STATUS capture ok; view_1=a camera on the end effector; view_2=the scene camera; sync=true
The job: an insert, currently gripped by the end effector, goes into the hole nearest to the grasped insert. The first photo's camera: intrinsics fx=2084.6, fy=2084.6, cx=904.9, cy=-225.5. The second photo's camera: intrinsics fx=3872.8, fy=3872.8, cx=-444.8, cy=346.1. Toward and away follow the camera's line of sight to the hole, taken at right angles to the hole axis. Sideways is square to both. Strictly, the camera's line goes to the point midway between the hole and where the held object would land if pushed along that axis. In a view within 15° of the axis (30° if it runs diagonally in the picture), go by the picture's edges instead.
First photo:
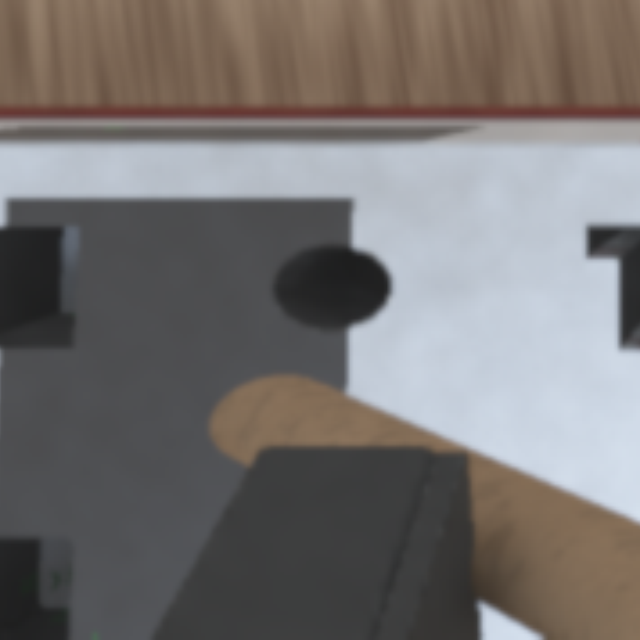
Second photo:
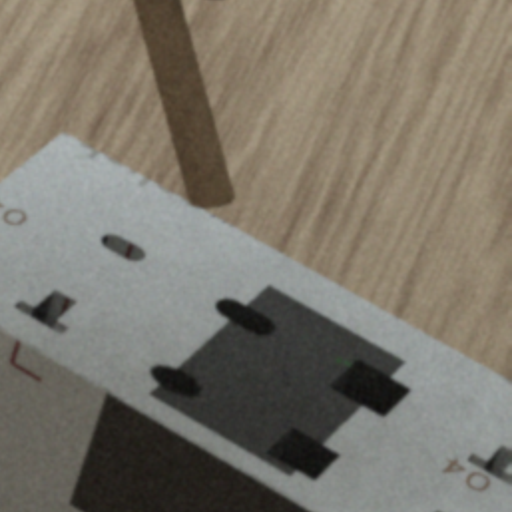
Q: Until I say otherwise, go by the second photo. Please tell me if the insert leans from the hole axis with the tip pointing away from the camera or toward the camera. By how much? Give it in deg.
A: 12° toward

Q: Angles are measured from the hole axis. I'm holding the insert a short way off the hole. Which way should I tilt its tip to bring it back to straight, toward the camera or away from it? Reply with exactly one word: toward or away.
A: away

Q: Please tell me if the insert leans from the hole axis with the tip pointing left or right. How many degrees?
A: 32° right

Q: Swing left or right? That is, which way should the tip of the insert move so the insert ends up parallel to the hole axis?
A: Left

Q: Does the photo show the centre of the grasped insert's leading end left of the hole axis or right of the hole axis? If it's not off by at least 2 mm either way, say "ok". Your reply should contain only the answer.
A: Left

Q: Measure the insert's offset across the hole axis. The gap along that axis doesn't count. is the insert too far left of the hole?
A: yes

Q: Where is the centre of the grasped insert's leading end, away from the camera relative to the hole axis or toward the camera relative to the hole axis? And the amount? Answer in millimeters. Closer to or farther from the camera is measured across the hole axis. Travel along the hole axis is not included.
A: 4.9 mm away
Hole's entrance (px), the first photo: [332, 287]
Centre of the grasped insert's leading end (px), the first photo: [273, 417]
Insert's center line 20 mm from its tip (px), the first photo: [402, 483]
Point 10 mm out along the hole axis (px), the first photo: [290, 306]
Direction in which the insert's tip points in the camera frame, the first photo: [-0.56, 0.10, 0.82]
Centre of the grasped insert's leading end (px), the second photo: [213, 203]
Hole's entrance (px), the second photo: [175, 380]
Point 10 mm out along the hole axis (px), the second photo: [193, 329]
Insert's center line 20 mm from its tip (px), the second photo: [178, 76]
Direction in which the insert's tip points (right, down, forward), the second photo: [0.31, 0.90, 0.31]
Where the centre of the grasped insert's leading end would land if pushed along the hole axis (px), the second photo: [160, 353]
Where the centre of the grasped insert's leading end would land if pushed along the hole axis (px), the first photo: [398, 340]
